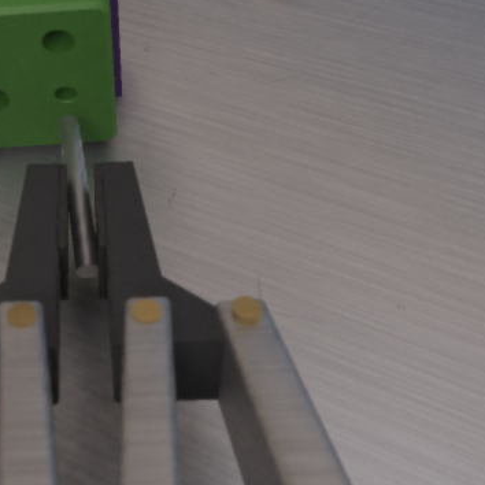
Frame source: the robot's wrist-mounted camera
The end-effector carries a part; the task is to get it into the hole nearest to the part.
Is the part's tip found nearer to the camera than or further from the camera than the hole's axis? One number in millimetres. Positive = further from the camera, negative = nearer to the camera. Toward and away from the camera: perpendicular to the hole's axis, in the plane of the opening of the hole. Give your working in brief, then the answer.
Tip at (68, 122), hole at (65, 94)
Gap along the axis ≈ 5.0 mm
Pushed straight in, it lands at (68, 106)
Its miss has a component of 11.4 px further from the camera
Scale that way ≈ 2.75 px/mm
Offset = 11.4 / 2.75 = 4.1 mm
Answer: 4.1
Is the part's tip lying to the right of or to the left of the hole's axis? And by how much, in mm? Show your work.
Tip at (68, 122), hole at (65, 94)
Gap along the axis ≈ 5.0 mm
Pushed straight in, it lands at (68, 106)
Its miss has a component of 2.4 px to the right
Scale that way ≈ 4.26 px/mm
Offset = 2.4 / 4.26 = 0.6 mm
Answer: Right, 0.6 mm
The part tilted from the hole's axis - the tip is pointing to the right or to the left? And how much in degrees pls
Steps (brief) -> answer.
Tip at (68, 122)
30 mm back along its center line: (82, 229)
If it were straight, that would be at (70, 238)
The difference has a component of 12.5 px to the right
At about 4.94 px/mm, that's 12.5 / 4.94 = 2.5 mm
Its rear end leans asin(2.5 / 30) = 5° that way, so its tip points to the left
Answer: Left, 5°
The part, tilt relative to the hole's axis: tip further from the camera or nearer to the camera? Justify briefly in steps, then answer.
If it were straight, the part would be seen about 52° from end-on
It's seen about 46° from end-on
Its rear end leans 52 - 46 = 6° nearer to the camera, so its tip points further from the camera
Answer: Further
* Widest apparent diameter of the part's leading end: 20 px
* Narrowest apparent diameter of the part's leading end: 14 px
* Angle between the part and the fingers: 15°
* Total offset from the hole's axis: 4.2 mm
